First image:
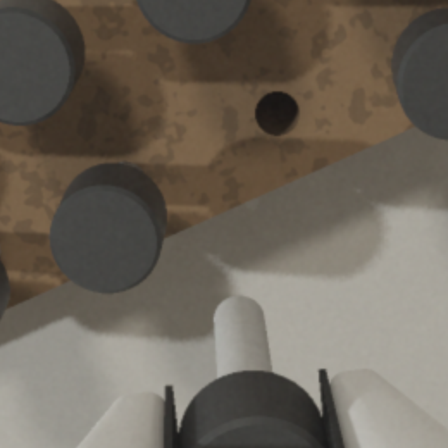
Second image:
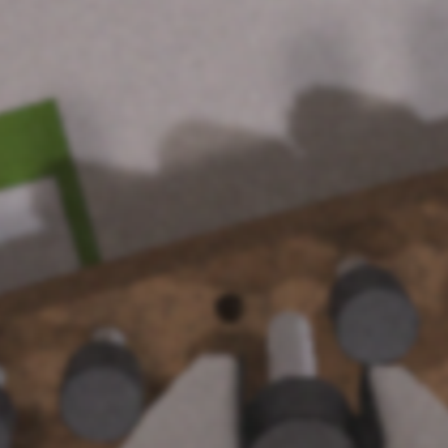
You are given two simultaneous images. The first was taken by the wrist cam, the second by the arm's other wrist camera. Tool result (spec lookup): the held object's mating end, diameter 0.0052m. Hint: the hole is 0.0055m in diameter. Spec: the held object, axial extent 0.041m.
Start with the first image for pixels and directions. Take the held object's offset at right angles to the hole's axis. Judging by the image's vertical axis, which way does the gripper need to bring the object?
Up
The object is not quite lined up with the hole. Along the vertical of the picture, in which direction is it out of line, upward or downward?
Downward
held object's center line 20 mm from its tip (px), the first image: (247, 392)
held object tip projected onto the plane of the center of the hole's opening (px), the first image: (247, 209)
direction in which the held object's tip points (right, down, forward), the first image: [-0.05, -0.41, 0.91]
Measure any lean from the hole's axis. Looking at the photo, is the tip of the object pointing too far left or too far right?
It's pointing too far left.
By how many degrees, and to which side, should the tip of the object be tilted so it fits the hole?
3° to the right
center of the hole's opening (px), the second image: (229, 308)
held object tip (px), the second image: (288, 330)
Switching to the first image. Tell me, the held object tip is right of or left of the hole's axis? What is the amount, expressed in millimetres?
4 mm left
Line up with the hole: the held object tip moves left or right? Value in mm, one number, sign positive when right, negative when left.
+4
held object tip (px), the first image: (239, 318)
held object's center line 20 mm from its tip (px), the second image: (294, 390)
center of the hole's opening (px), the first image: (277, 113)
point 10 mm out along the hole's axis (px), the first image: (277, 132)
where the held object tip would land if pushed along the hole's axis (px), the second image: (264, 241)
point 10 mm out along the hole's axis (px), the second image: (232, 330)
